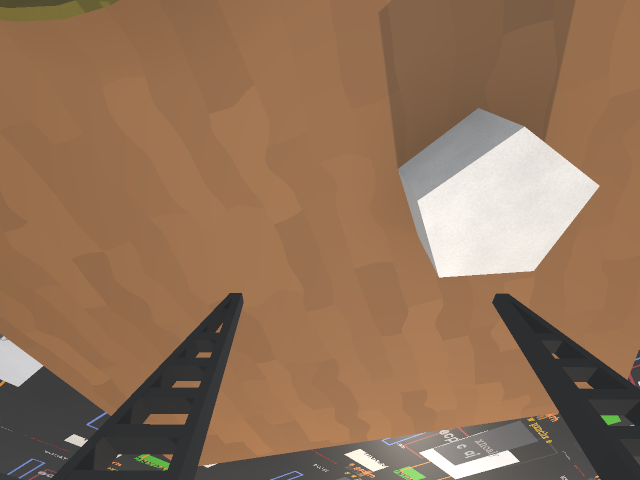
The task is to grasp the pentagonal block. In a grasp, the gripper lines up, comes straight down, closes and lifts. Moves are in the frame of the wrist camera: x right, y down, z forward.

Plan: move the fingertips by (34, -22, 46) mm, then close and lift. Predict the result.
A finger hits the pentagonal block on the way in.
